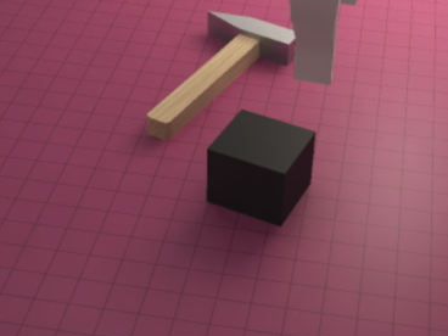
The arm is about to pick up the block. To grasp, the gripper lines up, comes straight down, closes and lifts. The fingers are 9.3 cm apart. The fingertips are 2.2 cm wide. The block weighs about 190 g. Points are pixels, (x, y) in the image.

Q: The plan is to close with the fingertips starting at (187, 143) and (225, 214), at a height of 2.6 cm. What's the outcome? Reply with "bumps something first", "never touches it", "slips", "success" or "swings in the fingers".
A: slips
